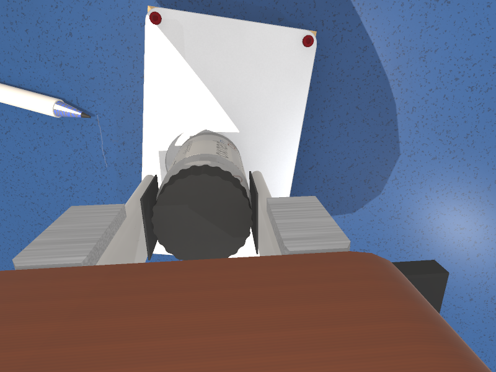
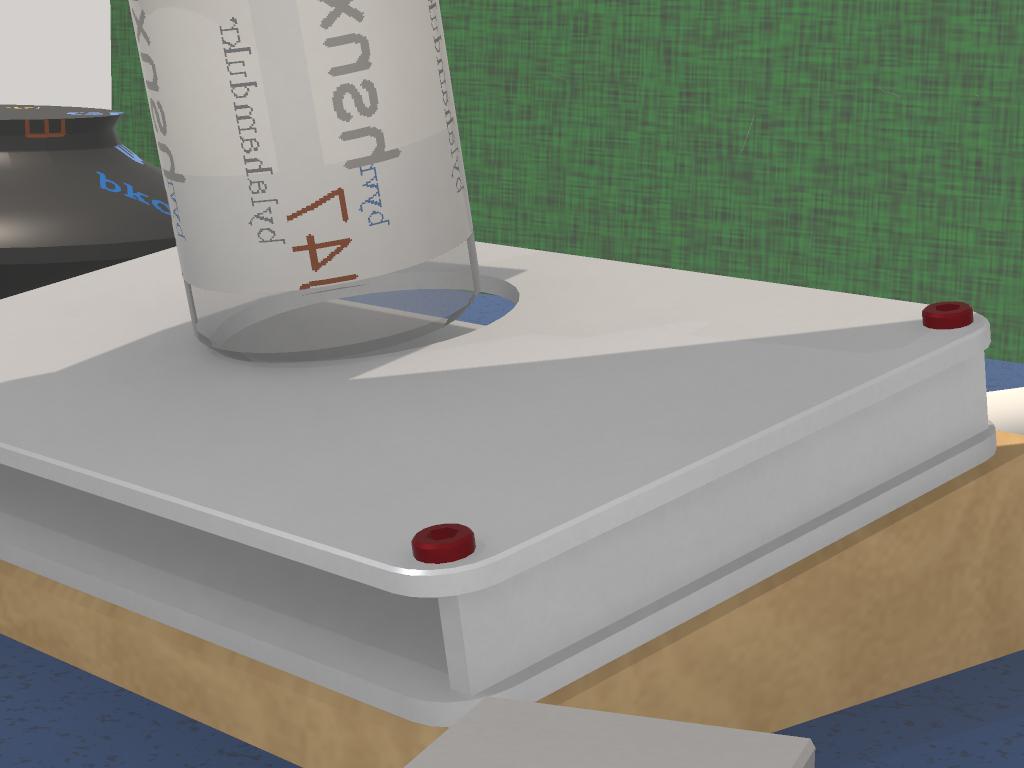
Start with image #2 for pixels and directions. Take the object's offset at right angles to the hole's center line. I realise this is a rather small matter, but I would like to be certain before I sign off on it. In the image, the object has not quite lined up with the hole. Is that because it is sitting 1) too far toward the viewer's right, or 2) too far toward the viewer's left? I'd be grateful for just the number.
2
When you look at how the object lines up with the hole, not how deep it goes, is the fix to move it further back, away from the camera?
Yes
